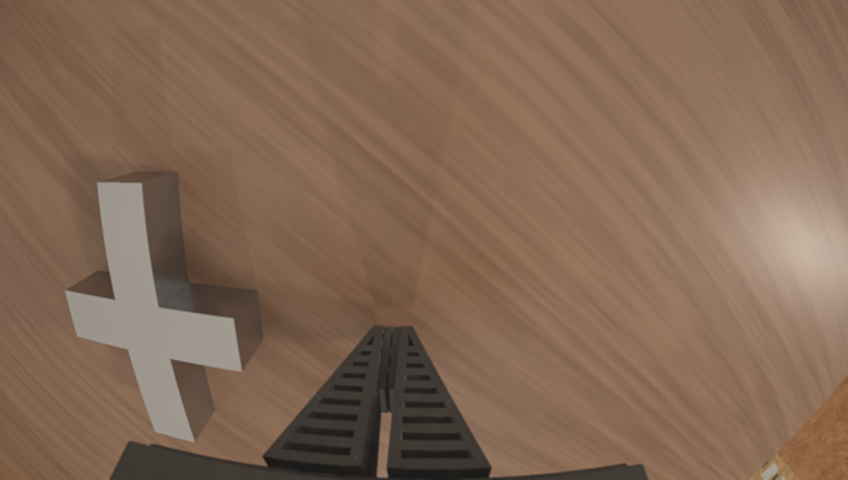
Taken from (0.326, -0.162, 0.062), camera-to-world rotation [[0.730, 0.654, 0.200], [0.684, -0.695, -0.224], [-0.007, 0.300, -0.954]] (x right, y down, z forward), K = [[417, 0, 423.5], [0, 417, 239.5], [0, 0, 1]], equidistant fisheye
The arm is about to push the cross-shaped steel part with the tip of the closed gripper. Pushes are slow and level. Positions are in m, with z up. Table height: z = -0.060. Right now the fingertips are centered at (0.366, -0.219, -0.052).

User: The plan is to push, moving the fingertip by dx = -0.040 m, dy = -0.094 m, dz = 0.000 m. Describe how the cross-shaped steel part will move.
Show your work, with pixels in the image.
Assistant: The push goes from (393, 339) to (177, 409).
In the image, it goes mostly left.
The center of mass is at (157, 316). Projected to the push's height, it's at (161, 312).
The push's line passes below the center of mass.
Pushing left, below the center of mass, turns it clockwise.
Answer: It slides, and turns clockwise by about 25° (seen from above).

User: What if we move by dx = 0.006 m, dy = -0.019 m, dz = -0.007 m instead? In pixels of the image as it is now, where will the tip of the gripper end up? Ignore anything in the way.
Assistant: (374, 372)

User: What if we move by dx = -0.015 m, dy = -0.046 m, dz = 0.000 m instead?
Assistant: (279, 388)

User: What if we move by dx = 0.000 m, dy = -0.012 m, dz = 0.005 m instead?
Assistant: (367, 369)

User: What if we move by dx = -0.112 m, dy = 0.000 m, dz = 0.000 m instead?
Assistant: (138, 110)
